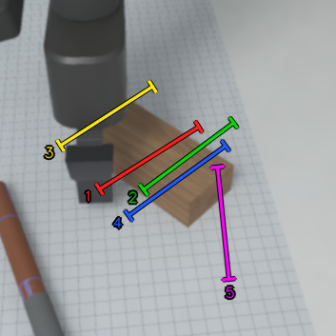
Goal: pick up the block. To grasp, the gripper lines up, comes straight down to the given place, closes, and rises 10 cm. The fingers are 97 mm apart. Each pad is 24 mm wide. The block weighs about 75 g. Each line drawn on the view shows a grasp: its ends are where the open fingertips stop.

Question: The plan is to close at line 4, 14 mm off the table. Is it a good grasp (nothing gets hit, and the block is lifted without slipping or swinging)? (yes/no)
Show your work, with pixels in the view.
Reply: Open fingertips: (128, 215) and (225, 145)
Way in: clear.
The fingers overlap it by 13 mm from their tips.
Width at the pads: 47 mm
Once gripped, the pads press on it head-on.
Weight: about 75 g
Center of mass: (158, 160), 24 mm horizontally from the middle of where it's gripped
The pads can hold that.
Answer: yes
